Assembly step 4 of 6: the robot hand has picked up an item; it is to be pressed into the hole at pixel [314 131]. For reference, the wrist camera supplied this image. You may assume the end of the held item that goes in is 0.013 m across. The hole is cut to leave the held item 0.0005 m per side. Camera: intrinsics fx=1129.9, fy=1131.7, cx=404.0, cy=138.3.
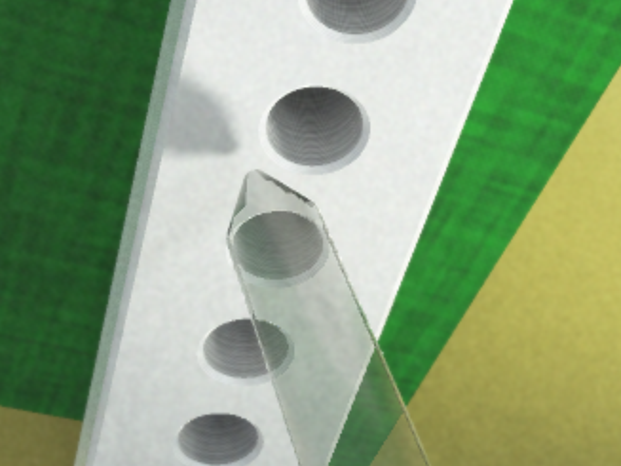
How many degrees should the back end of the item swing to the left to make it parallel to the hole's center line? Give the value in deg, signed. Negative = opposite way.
12.4
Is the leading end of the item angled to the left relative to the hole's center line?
Yes
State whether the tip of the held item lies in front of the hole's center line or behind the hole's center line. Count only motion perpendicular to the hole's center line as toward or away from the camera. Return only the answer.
Behind
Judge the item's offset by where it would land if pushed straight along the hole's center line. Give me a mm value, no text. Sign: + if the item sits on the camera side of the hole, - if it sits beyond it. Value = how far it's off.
-4.0
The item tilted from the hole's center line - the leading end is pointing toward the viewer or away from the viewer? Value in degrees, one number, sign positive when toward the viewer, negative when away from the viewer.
0.7
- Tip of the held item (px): (254, 178)
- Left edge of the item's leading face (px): (243, 181)
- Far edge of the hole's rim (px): (316, 169)
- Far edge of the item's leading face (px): (255, 187)
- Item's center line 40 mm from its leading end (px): (335, 391)
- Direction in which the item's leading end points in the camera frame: [-0.33, -0.57, 0.75]
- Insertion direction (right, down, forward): [-0.12, -0.59, 0.80]
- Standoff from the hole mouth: 4.9 mm
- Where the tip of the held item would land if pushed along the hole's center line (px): (254, 157)
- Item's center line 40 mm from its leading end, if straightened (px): (259, 400)
